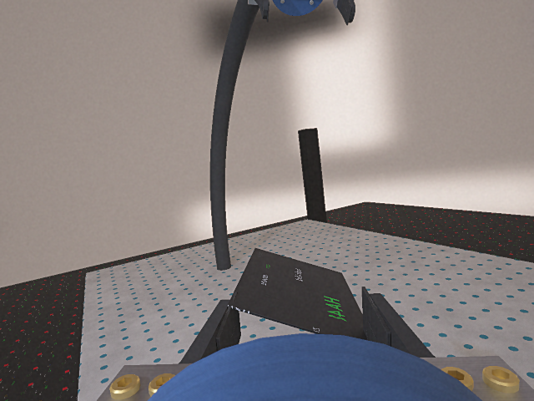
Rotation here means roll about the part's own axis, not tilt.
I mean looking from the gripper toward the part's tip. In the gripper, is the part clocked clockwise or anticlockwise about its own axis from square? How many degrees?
clockwise, 19°

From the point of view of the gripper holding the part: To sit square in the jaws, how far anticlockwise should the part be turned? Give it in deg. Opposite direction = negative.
19

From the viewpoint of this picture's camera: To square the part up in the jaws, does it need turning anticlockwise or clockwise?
anticlockwise
